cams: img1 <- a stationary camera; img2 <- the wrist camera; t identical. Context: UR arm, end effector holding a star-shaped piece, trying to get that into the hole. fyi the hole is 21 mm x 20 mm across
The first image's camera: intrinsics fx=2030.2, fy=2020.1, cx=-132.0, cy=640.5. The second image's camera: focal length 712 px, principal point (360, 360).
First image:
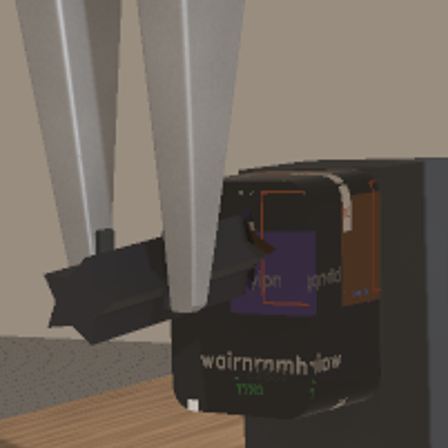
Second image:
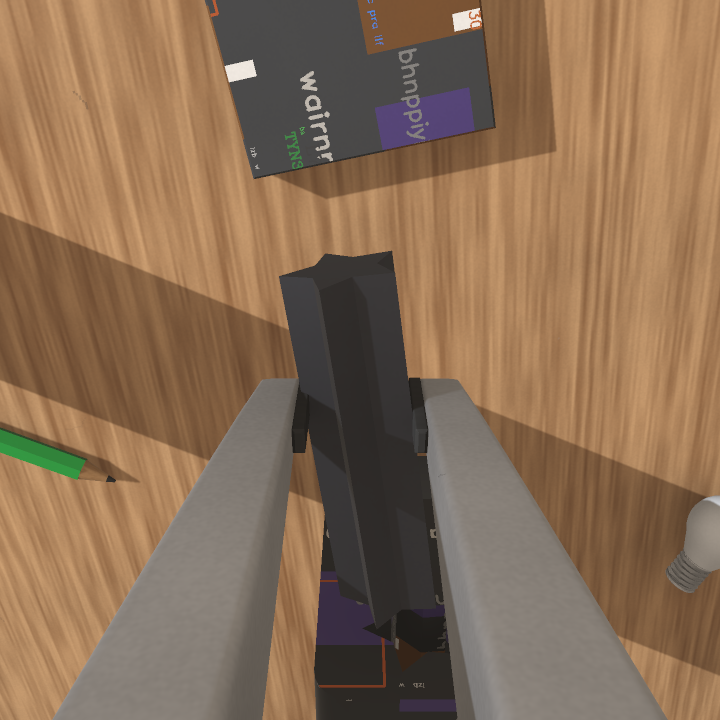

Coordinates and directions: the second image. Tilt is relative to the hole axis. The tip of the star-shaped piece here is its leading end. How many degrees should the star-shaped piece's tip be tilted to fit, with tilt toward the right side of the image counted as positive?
-8°
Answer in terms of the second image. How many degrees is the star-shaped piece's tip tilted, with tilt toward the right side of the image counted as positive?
8°
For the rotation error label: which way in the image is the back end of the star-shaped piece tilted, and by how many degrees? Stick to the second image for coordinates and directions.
Left, 8°
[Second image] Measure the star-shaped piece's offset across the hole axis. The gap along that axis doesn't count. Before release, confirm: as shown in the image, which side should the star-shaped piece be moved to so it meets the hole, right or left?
Right
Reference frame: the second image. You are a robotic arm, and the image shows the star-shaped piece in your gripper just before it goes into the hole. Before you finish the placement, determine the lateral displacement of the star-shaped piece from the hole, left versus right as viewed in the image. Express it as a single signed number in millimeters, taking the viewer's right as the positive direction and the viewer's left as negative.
-5 mm
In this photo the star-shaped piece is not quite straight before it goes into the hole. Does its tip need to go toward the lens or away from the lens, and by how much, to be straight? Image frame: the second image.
Away from the lens, 2°
